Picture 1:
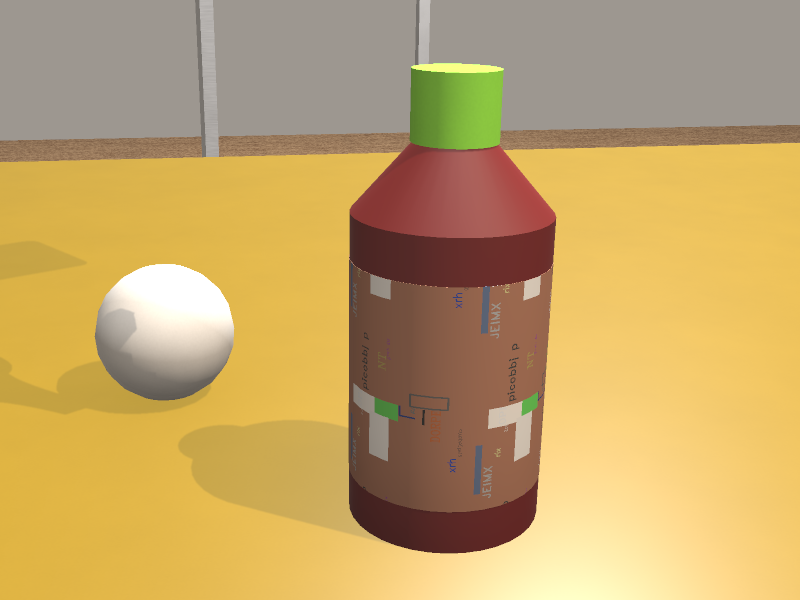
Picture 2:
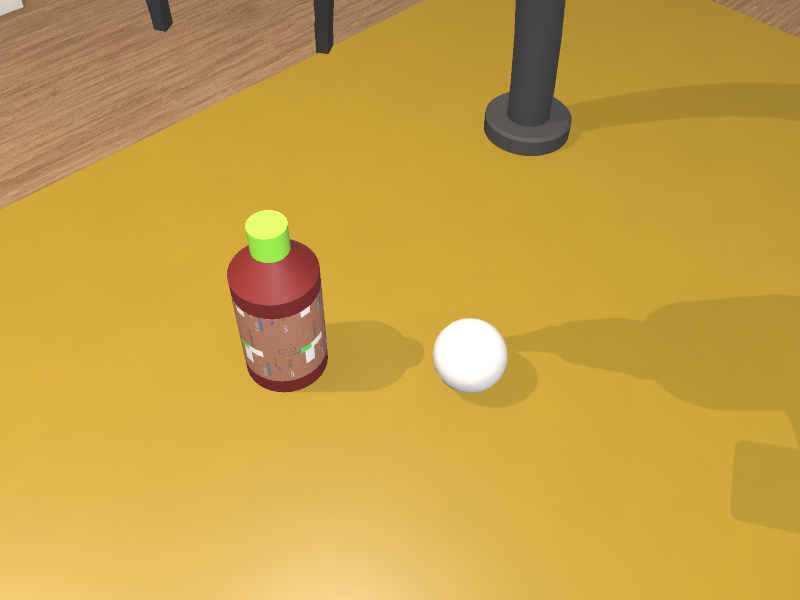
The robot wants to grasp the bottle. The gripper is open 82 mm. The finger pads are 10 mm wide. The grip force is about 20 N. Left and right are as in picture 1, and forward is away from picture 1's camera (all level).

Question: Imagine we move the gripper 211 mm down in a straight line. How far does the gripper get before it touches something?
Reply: About 200 mm
